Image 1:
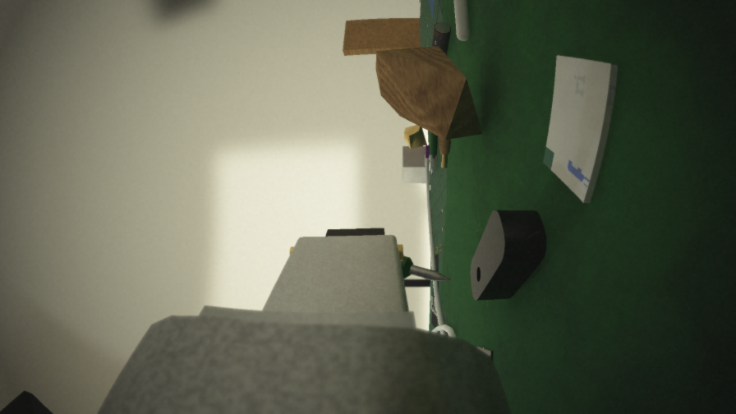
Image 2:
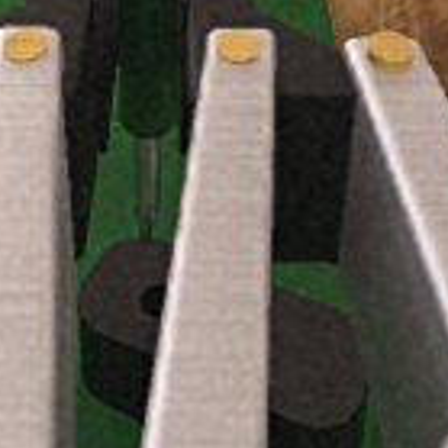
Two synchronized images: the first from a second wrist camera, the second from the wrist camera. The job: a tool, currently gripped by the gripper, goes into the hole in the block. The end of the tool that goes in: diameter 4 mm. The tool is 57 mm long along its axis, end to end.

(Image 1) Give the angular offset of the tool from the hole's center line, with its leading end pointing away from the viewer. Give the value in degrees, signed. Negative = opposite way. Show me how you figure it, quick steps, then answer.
If it were straight, the tool would be seen about 80° from end-on
It's seen about 98° from end-on
Its rear end leans 98 - 80 = 18° away from the viewer, so its leading end points toward the viewer
=> -18

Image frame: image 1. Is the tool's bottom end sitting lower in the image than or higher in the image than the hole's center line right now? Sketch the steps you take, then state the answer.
Leading end at (450, 280), hole at (478, 274)
Gap along the axis ≈ 11.2 mm
Pushed straight in, it lands at (478, 279)
Its miss has a component of 5.0 px toward the bottom of the picture
Scale that way ≈ 2.58 px/mm
Offset = 5.0 / 2.58 = 1.9 mm
=> lower

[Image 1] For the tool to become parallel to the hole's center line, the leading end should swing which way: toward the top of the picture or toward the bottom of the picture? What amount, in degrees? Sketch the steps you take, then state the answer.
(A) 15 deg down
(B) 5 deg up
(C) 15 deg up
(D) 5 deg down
Leading end at (450, 280)
10 mm back along its center line: (425, 273)
If it were straight, that would be at (424, 280)
The difference has a component of 6.7 px toward the top of the picture
At about 2.59 px/mm, that's 6.7 / 2.59 = 2.6 mm
Its rear end leans asin(2.6 / 10) = 15° that way, so its leading end points toward the bottom of the picture
=> C
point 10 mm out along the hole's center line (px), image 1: (453, 274)
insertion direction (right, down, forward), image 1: [0.99, 0.01, -0.10]
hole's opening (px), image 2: (158, 300)
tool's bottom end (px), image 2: (145, 248)
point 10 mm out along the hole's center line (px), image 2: (158, 249)
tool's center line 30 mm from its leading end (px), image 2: (149, 36)
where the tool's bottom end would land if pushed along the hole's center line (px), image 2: (146, 306)
